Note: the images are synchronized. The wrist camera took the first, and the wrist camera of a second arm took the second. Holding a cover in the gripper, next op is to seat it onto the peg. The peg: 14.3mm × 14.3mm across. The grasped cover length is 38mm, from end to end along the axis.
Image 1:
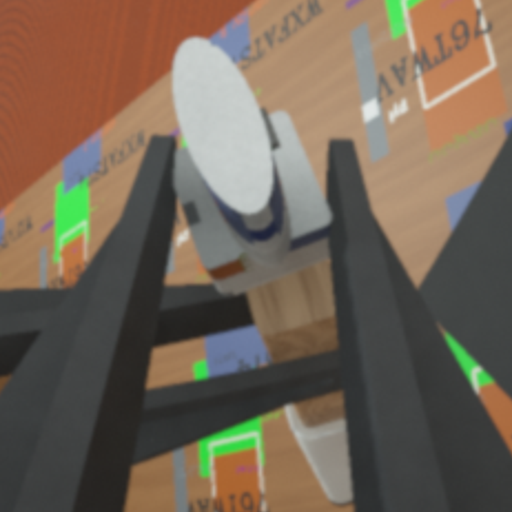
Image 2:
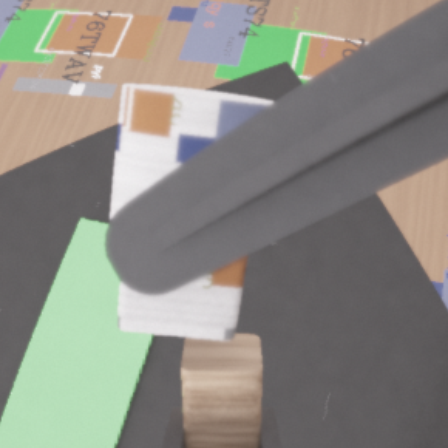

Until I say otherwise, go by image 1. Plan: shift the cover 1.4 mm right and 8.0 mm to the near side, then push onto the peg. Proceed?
No. Tilt the cover's rear end 8° to the far side, pivoting on its leading end. Roll it 4° clockwise, as seen from its rear end. Then make that move, and guide it straight on.
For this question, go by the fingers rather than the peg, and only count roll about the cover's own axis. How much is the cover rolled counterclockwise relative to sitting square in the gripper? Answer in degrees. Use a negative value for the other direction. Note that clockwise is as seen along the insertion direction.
21
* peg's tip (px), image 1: (290, 286)
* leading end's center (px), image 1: (260, 223)
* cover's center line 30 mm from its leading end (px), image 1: (230, 146)
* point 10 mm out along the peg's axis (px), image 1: (282, 261)
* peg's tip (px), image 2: (222, 351)
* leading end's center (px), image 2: (176, 310)
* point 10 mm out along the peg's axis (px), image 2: (221, 301)
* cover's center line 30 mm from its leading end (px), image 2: (197, 140)
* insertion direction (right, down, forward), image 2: [0.00, 0.91, 0.42]
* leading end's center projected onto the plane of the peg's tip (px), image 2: (178, 356)
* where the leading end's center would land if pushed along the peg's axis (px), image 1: (268, 248)
